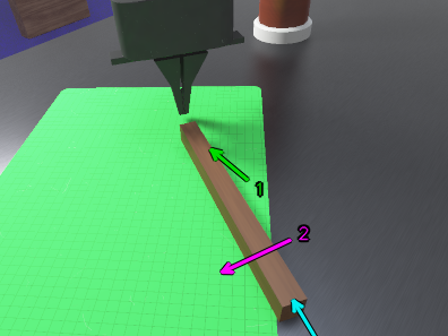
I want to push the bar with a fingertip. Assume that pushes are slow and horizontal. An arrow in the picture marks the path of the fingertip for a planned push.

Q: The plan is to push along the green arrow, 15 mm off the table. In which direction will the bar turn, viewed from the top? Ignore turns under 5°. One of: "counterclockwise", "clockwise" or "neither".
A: neither
